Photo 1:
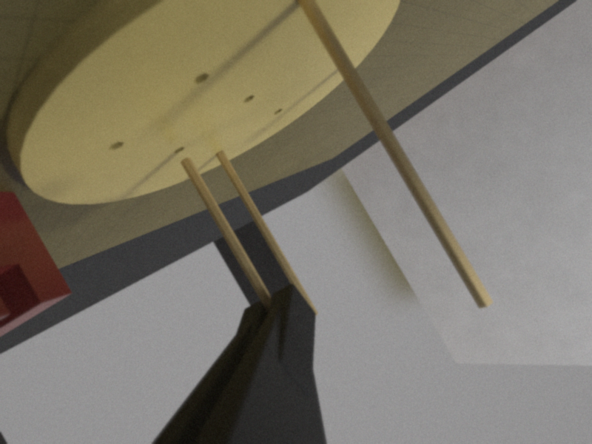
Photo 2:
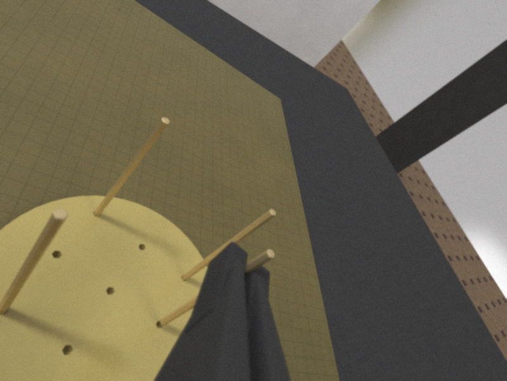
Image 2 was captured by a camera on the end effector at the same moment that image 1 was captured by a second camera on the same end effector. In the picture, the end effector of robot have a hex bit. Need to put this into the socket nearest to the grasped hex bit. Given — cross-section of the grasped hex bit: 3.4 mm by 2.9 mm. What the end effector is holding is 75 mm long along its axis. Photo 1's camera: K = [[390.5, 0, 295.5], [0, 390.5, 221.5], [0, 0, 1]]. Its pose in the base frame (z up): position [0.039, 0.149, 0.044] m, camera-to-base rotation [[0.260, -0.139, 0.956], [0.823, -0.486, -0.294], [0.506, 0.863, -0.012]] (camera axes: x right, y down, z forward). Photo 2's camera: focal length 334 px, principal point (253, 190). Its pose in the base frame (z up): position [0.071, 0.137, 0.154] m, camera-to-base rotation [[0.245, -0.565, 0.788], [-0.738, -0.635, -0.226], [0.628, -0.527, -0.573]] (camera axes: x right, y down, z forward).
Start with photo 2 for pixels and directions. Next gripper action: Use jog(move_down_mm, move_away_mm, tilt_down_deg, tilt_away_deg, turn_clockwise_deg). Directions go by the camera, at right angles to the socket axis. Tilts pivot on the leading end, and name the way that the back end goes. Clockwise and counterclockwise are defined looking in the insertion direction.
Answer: jog(0.0, 0.2, 0, 0, -2)
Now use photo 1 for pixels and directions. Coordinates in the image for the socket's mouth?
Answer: (179, 150)
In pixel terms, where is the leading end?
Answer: (185, 159)
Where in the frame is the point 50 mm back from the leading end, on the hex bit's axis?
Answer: (266, 299)
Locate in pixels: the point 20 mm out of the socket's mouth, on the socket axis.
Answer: (211, 205)
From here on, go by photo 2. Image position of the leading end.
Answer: (163, 322)
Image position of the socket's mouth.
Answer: (159, 324)
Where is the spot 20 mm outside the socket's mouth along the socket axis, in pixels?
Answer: (181, 310)
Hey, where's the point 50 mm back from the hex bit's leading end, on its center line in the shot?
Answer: (226, 281)
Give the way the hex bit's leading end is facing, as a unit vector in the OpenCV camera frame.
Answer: [-0.63, 0.53, 0.57]
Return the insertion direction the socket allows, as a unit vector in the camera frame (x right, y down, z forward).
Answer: [-0.63, 0.53, 0.57]
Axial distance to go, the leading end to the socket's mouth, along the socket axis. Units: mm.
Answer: 4 mm
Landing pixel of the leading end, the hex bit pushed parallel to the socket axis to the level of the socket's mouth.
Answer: (159, 324)
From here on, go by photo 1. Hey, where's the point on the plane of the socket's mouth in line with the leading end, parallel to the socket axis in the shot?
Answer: (179, 149)
